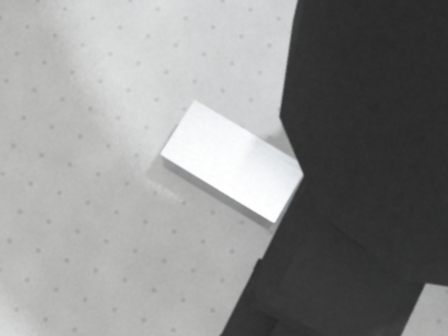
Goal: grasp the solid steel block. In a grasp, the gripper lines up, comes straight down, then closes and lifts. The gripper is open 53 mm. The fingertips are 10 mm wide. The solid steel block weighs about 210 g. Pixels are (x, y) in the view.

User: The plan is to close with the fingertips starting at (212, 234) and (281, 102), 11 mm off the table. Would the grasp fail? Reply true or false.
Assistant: false
